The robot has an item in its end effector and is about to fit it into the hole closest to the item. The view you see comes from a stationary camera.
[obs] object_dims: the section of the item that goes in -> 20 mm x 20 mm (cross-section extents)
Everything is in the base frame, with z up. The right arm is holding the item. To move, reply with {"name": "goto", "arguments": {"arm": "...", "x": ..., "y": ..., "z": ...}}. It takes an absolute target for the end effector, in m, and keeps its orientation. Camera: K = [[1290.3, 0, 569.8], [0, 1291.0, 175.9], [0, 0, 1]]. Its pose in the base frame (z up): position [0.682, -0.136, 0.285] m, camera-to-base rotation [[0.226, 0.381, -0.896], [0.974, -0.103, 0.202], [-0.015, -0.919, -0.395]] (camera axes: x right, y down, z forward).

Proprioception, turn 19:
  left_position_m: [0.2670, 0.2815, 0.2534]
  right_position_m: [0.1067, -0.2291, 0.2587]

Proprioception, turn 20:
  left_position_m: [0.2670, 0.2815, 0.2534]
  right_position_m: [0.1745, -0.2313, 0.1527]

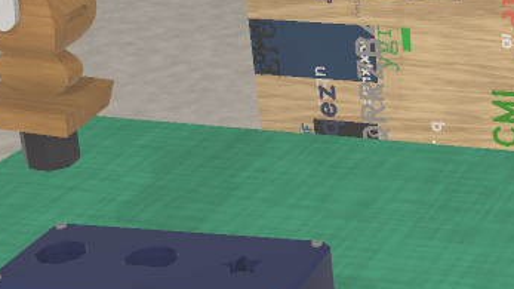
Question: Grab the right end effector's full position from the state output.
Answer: [0.1745, -0.2313, 0.1527]
